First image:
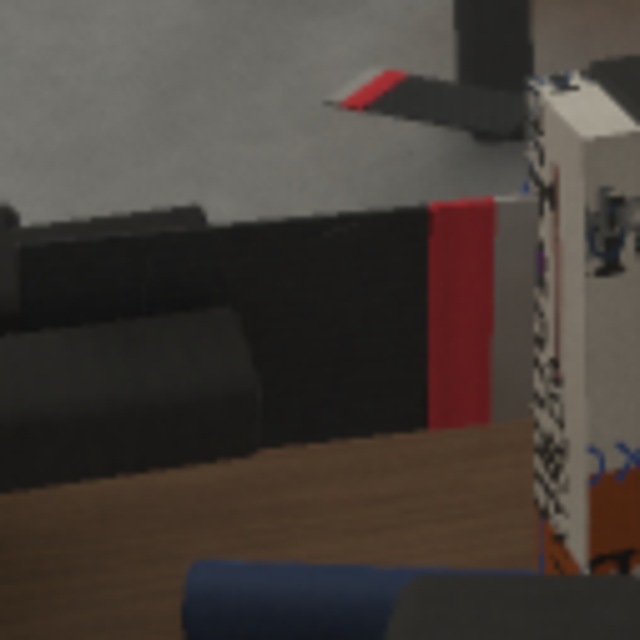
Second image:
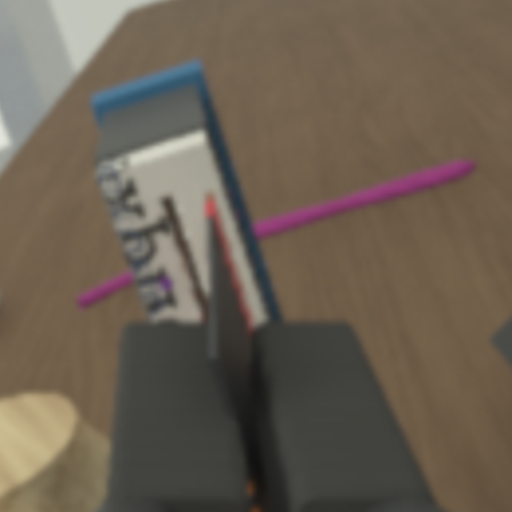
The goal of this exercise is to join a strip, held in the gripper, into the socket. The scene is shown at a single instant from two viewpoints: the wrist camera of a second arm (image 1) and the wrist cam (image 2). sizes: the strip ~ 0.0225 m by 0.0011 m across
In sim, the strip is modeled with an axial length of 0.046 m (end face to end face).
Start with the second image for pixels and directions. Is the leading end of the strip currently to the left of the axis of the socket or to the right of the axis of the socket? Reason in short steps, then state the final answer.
Tip at (234, 271), socket at (193, 274)
Gap along the axis ≈ 4.3 mm
Pushed straight in, it lands at (231, 258)
Its miss has a component of 40.5 px right
Scale that way ≈ 7.41 px/mm
Offset = 40.5 / 7.41 = 5.5 mm
Final answer: Right
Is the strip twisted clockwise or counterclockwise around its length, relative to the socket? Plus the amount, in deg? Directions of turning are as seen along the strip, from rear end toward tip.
1° clockwise
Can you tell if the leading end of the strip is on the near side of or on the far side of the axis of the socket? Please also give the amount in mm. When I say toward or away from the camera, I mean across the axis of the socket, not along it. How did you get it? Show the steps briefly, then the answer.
The second image: tip at (234, 271), socket at (193, 274)
The first image: tip at (533, 308), socket at (557, 279)
Let g be the gap along the axis, d the offset away from the second image's camera, and s the offset to the right in the second image
s ≈ 5.5 mm
In the second image it looks 0.2 mm out along the axis: 0.4 g + 0.92 d - 0.05 s = 0.2
In the first image it looks 2.5 mm out along the axis: 0.95 g + 0.18 d - 0.24 s = 2.5
Solving: g = 4.3 mm, d = -1.3 mm
Final answer: 1.3 mm to the near side
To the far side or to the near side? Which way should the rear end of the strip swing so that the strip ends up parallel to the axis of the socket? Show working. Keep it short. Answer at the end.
Tip at (234, 271)
30 mm back along its center line: (244, 383)
If it were straight, that would be at (261, 392)
The difference has a component of 10.5 px to the near side
At about 9.13 px/mm, that's 10.5 / 9.13 = 1.2 mm
Its rear end leans asin(1.2 / 30) = 2° that way, so its tip points to the far side
Final answer: Far side
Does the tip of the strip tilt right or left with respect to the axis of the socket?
Right
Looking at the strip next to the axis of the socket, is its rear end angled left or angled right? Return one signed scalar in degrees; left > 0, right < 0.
3
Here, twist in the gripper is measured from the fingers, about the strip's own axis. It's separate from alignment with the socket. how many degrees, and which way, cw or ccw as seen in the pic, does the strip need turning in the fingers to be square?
18° cw
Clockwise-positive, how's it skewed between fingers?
-18°
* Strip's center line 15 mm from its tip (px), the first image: (372, 325)
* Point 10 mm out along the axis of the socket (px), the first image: (454, 297)
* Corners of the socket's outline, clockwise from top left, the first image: (552, 163), (558, 170), (562, 391), (556, 383)
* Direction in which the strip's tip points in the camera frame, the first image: [0.93, -0.07, 0.36]
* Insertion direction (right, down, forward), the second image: [-0.01, -0.24, 0.97]
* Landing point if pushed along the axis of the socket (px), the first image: (578, 300)
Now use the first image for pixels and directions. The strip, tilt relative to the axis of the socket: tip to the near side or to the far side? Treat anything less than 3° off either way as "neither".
neither
